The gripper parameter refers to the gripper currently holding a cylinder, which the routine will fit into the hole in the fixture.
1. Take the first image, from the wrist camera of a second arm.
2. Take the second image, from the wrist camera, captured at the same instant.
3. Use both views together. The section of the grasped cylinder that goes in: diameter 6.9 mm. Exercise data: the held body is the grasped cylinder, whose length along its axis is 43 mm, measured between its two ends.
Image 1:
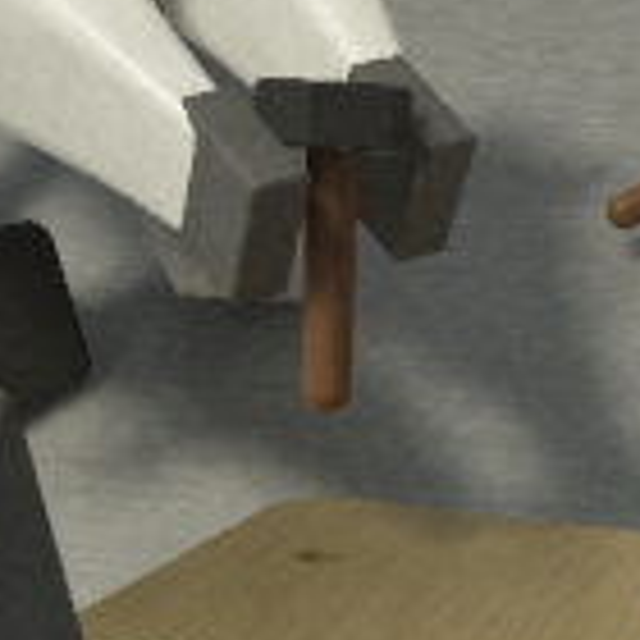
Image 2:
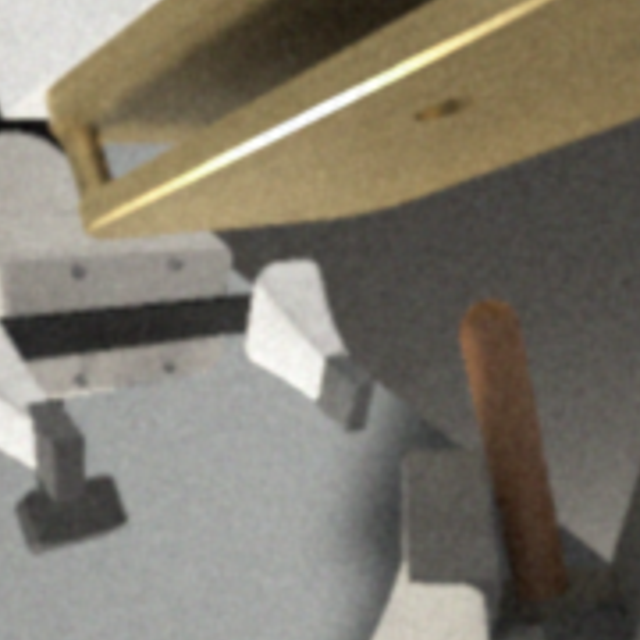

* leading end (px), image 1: (326, 413)
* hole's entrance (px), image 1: (318, 557)
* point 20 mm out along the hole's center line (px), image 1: (325, 413)
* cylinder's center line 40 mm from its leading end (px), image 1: (334, 109)
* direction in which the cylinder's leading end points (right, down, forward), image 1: [-0.05, 0.98, 0.22]
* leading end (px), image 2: (484, 300)
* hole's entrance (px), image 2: (446, 108)
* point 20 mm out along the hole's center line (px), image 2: (483, 300)
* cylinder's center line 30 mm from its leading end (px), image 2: (534, 553)
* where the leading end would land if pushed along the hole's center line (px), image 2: (446, 108)
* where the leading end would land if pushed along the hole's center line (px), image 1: (318, 557)
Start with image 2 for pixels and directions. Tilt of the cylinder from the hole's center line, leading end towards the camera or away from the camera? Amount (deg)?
away, 2°
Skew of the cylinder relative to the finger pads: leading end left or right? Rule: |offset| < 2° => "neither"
left
